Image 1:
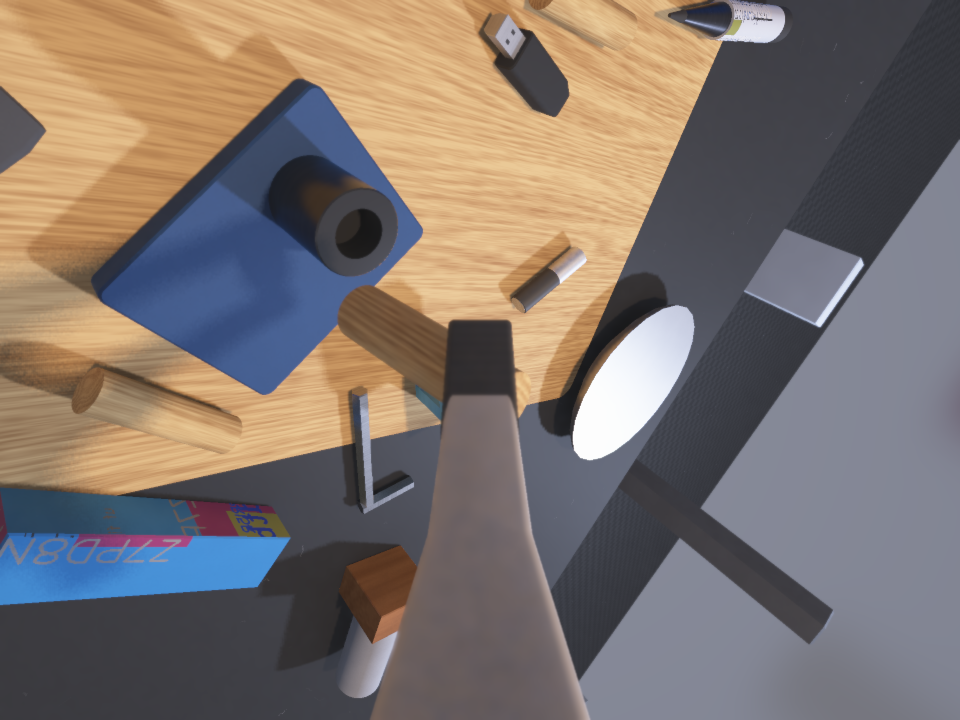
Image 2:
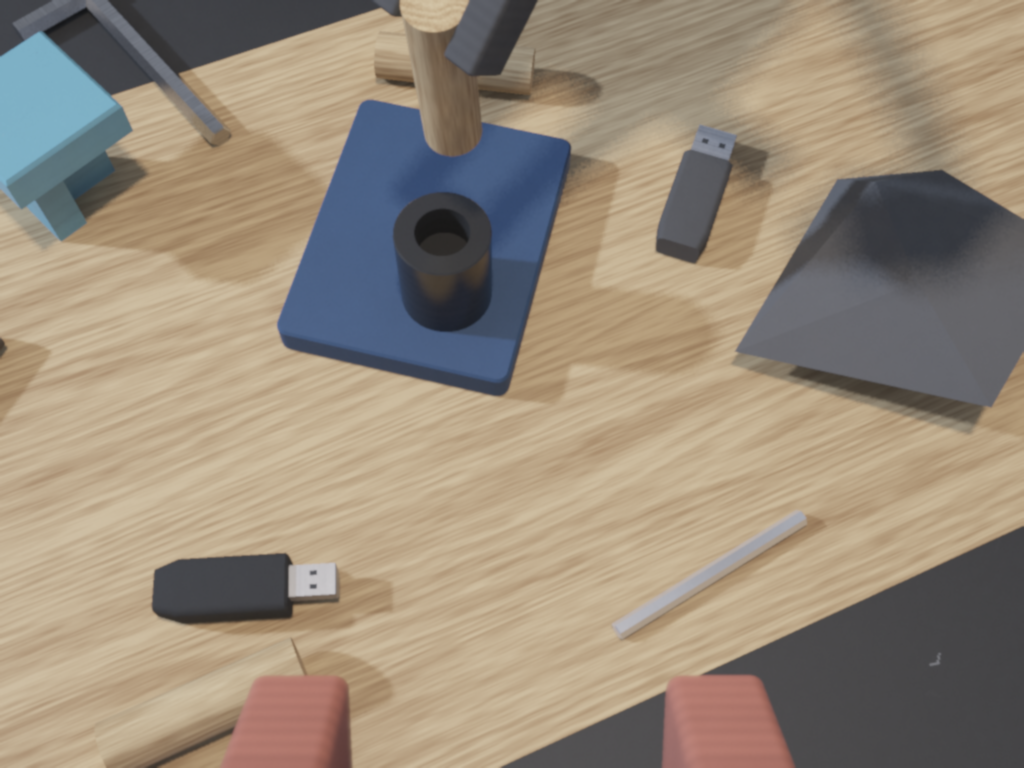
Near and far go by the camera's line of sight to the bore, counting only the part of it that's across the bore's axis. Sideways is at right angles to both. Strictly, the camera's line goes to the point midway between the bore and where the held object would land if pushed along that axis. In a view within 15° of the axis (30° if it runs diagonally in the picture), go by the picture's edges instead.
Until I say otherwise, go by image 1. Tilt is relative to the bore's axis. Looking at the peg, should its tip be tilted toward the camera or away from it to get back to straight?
away
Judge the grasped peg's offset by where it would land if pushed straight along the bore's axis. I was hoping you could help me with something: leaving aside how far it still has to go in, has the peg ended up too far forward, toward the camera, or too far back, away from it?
forward
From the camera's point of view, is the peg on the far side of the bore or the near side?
The near side
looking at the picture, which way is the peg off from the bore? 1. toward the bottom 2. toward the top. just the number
1
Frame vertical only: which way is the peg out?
Toward the bottom
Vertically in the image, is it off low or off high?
Low
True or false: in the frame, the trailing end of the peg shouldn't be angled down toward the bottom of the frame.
False
